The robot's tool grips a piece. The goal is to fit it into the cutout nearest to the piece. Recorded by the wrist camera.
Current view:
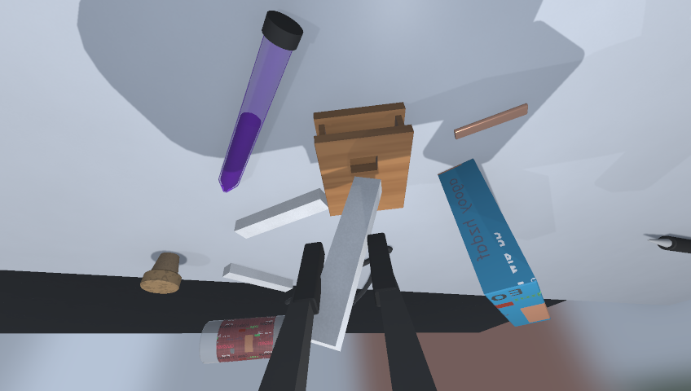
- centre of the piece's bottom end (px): x=368, y=184
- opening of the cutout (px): x=364, y=164
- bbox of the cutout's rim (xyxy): [349, 155, 377, 173]
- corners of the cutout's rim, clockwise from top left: x=349, y=159, x=377, y=155, x=377, y=170, x=351, y=173
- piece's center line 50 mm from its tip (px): x=339, y=280
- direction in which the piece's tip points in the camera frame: [0.28, -0.79, 0.55]
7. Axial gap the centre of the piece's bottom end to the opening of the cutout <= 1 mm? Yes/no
no
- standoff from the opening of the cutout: 10.7 mm
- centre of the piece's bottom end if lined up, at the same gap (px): x=366, y=180
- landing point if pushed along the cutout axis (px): x=365, y=168
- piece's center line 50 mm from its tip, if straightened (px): x=385, y=282
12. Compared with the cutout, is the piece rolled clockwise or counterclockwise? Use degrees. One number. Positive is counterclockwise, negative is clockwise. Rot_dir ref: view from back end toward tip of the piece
4
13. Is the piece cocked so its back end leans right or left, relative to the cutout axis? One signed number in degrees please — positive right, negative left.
-21
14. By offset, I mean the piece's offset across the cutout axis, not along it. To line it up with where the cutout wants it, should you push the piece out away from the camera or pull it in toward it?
Pull in
